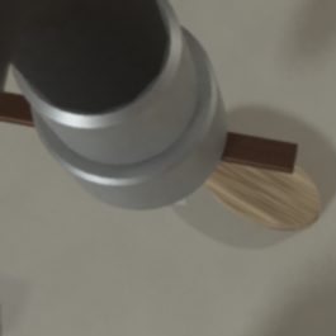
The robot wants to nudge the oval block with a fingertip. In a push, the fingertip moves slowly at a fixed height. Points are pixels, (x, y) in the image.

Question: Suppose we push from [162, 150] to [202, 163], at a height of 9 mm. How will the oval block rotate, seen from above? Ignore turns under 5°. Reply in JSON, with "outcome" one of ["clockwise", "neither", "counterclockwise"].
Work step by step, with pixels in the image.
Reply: In the image, it goes mostly right.
The center of mass is at [256, 182].
The push's line passes through the center of mass.
Pushing right, through the center of mass, slides it with almost no turn.
Answer: {"outcome": "neither"}
